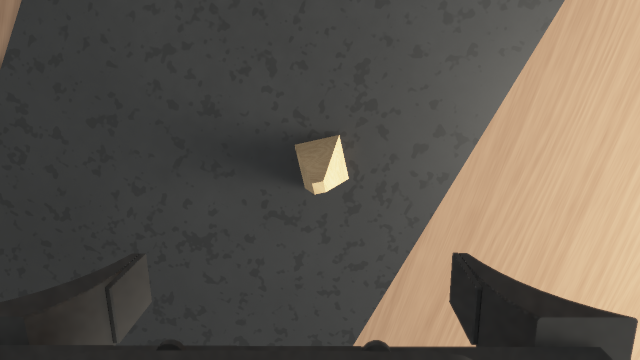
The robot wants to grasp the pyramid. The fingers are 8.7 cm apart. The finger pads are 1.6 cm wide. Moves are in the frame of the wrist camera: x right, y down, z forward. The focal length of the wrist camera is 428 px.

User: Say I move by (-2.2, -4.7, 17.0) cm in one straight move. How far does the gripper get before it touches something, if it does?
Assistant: About 15.0 cm
